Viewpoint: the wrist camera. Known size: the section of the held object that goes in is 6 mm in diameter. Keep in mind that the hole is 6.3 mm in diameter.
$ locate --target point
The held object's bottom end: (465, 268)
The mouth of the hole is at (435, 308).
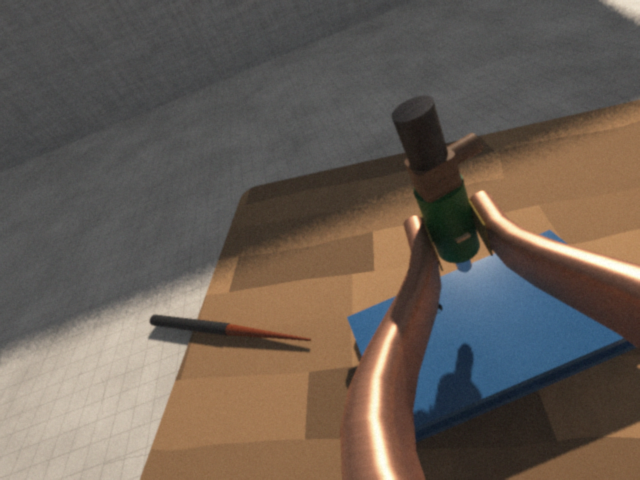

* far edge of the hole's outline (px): (435, 302)
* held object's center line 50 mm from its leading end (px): (435, 180)
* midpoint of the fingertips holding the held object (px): (446, 216)
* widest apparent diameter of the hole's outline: 14 px
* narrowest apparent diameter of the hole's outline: 12 px
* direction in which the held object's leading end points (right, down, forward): [0.45, 0.63, 0.63]
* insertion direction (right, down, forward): [0.29, 0.67, 0.69]
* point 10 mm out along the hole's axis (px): (434, 296)
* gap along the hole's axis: 20.9 mm
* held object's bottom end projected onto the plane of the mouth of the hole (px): (465, 295)
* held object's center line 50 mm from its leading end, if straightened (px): (465, 172)
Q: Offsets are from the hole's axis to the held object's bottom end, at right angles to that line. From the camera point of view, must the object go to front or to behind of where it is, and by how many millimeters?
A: To front, 6.6 mm
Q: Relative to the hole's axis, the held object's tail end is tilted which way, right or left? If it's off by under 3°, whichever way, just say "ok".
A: left
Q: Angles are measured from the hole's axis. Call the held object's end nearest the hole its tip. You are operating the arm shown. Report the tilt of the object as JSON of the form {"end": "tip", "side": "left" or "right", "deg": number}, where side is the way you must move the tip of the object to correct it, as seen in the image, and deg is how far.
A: {"end": "tip", "side": "left", "deg": 10}
